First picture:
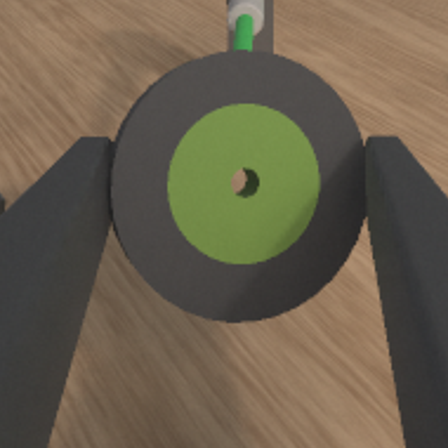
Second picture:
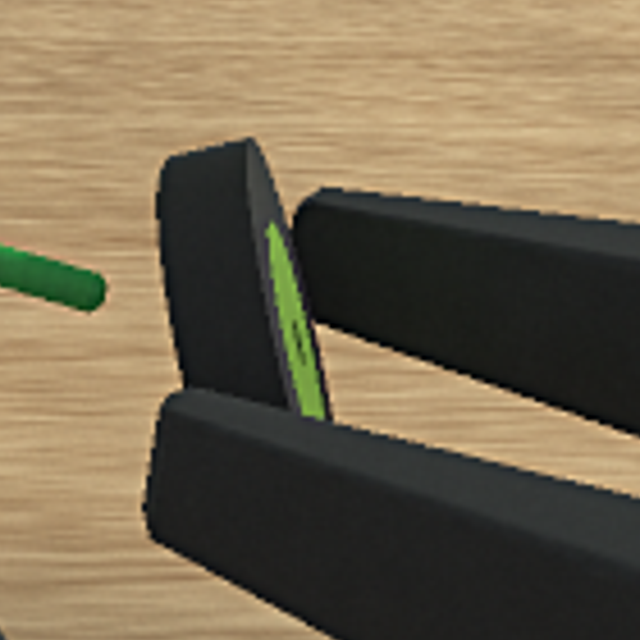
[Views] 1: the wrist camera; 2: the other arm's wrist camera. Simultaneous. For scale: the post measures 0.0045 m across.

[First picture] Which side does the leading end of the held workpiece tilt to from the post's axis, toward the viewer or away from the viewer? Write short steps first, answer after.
Leading end at [232, 179]
10 mm back along its center line: [246, 183]
If it were straight, that would be at [230, 208]
The difference has a component of 22.9 px toward the viewer
At about 5.46 px/mm, that's 22.9 / 5.46 = 4.2 mm
Its rear end leans asin(4.2 / 10) = 25° that way, so its leading end points away from the viewer
Answer: away

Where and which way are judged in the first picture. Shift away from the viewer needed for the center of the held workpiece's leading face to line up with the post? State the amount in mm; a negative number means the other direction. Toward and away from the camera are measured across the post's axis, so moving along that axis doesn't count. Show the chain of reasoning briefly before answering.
The first picture: leading end at [232, 179], post at [235, 127]
The second picture: leading end at [211, 360], post at [102, 295]
Let g be the gap along the axis, d the offset away from the first picture's camera, and s the offset to the right in the first picture
s ≈ 0.3 mm
In the first picture it looks 8.9 mm out along the axis: 0.42 g + 0.91 d = 8.9
In the second picture it looks 12.9 mm out along the axis: 0.97 g + 0.11 d + 0.23 s = 12.9
Solving: g = 12.8 mm, d = 3.9 mm
Answer: -3.9

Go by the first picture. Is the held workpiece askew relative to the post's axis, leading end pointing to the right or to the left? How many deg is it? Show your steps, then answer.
Leading end at [232, 179]
10 mm back along its center line: [246, 183]
If it were straight, that would be at [230, 208]
The difference has a component of 13.7 px to the right
At about 6.04 px/mm, that's 13.7 / 6.04 = 2.3 mm
Its rear end leans asin(2.3 / 10) = 13° that way, so its leading end points to the left
Answer: left, 13 degrees

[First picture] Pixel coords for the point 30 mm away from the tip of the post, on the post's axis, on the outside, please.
[228, 209]

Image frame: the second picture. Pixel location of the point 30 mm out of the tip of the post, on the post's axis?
[379, 377]

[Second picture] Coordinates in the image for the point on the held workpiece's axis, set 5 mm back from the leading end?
[258, 351]

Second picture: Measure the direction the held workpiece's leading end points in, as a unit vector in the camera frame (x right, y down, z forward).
[-0.93, 0.21, 0.31]

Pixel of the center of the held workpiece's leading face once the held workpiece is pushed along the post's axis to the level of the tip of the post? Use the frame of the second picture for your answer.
[97, 326]

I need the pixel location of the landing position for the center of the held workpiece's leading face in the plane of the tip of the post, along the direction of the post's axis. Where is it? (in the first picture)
[235, 146]

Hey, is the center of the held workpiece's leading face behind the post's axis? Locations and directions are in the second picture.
yes
